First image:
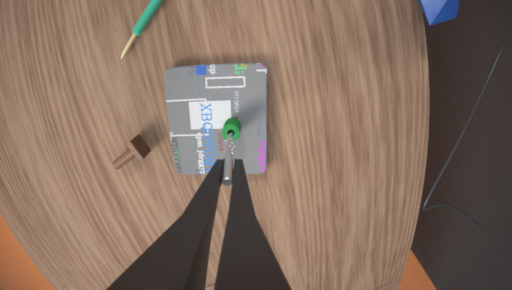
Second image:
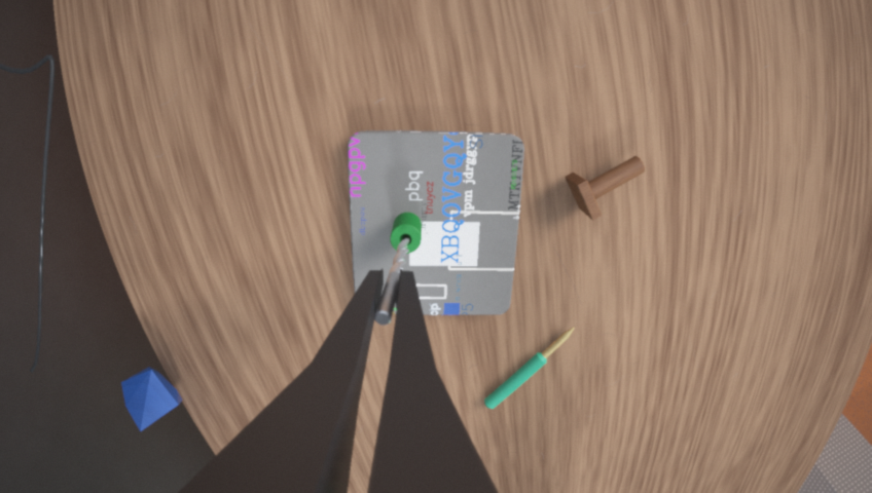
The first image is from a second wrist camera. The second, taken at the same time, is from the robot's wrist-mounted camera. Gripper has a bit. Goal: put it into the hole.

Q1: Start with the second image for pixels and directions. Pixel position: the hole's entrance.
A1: [405, 239]
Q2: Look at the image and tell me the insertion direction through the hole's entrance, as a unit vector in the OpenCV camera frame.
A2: [-0.01, -0.36, 0.93]
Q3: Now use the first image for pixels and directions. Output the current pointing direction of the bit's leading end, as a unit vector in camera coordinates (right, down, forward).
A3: [-0.06, -0.39, 0.92]
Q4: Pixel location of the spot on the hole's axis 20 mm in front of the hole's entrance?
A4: [228, 142]
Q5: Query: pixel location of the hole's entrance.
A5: [230, 133]
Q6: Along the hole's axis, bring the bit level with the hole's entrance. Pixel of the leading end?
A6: [230, 133]
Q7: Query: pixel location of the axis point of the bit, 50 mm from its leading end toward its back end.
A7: [228, 167]
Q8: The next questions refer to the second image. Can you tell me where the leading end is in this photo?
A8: [405, 243]
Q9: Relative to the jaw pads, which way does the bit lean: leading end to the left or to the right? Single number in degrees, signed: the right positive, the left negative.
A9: 3
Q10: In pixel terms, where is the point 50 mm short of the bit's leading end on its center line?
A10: [389, 294]
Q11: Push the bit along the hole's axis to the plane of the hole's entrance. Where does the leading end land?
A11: [405, 239]
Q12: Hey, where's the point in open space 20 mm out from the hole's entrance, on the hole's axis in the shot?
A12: [403, 257]
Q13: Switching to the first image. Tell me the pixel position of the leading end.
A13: [230, 135]
